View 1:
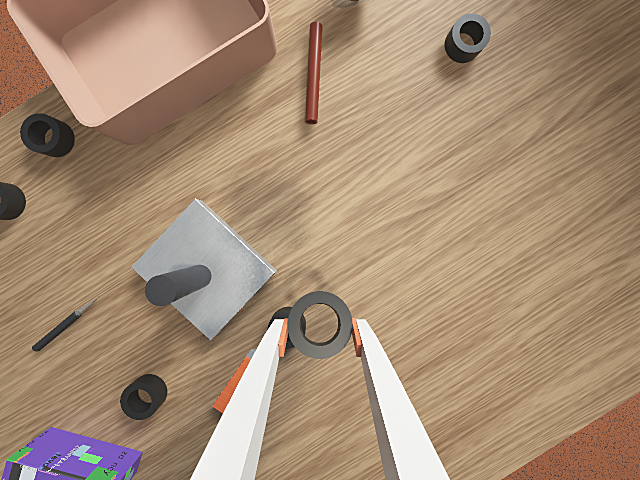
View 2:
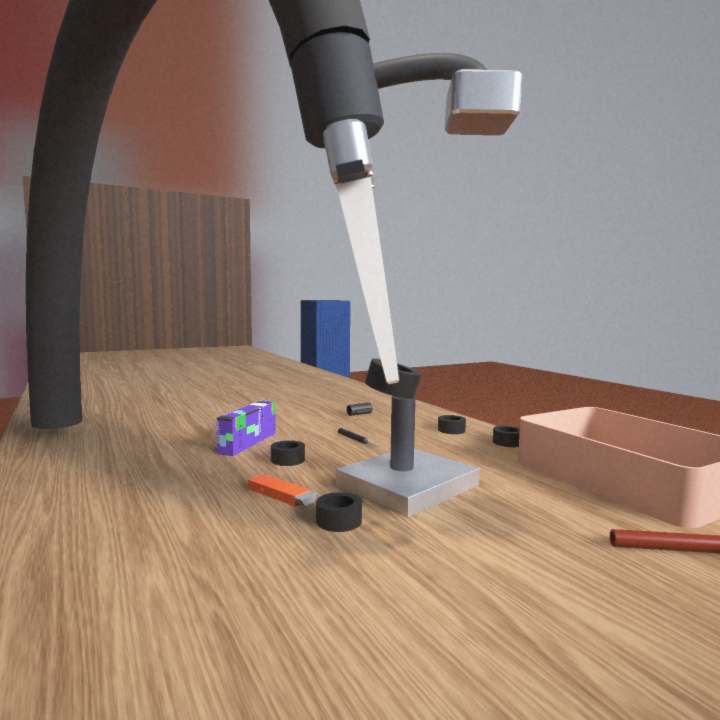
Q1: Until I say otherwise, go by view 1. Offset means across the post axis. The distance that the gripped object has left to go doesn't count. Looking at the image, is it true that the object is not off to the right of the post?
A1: No
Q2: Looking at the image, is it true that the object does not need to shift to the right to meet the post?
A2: Yes
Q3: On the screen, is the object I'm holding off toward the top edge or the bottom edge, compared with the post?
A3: bottom
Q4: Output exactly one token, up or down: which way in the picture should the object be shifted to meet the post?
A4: up
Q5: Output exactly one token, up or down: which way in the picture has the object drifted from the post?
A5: down
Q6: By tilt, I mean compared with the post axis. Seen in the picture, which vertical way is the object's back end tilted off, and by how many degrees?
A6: Up, 15°
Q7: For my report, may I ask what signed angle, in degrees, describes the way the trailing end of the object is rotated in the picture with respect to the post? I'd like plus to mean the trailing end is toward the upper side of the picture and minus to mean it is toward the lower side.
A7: +15°
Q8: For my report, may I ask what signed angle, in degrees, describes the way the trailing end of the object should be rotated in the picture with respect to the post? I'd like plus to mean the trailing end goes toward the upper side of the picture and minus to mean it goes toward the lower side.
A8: -15°
